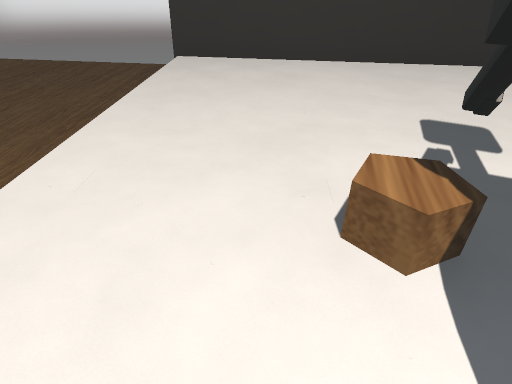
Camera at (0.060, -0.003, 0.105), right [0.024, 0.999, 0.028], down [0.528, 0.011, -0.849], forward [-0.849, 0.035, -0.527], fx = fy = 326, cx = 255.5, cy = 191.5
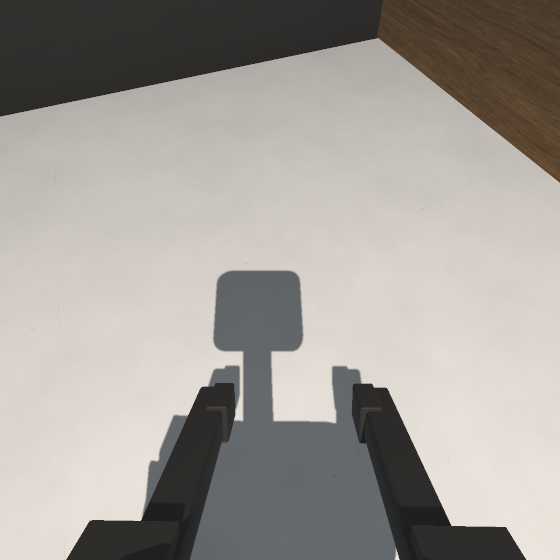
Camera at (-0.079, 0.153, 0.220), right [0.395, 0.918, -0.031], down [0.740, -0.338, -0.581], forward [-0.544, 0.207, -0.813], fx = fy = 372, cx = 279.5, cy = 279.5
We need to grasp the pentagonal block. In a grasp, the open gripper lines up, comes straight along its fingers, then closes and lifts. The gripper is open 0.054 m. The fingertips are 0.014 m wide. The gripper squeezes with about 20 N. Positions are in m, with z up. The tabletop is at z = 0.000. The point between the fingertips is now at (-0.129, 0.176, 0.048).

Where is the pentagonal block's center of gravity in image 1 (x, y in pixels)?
(404, 208)
